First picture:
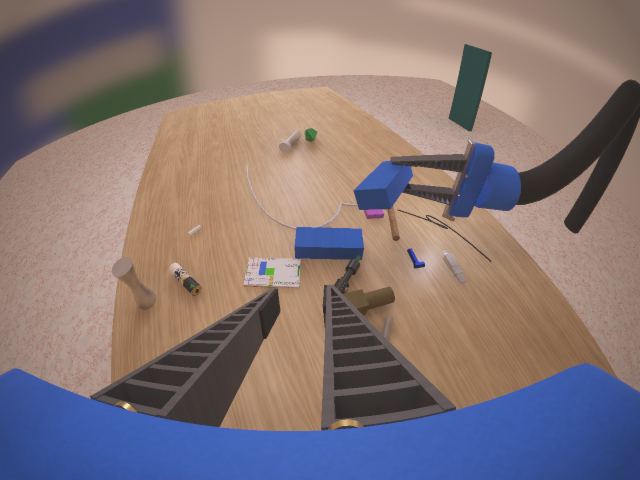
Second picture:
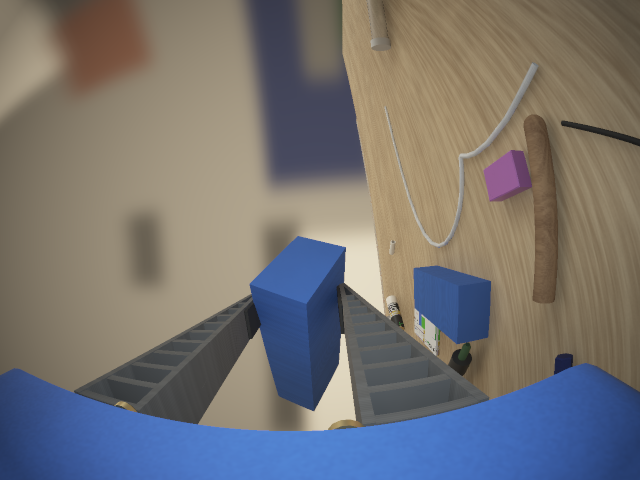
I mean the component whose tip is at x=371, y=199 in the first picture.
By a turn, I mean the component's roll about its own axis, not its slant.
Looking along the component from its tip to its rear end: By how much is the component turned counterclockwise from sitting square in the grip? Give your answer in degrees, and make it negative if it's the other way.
26

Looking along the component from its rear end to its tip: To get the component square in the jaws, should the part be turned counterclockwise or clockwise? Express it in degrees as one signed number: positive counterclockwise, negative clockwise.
26

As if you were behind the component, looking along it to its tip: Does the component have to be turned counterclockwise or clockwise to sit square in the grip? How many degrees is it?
Counterclockwise, 26 degrees

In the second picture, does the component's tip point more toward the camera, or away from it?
Away

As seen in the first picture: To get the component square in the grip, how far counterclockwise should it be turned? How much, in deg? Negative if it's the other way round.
-26
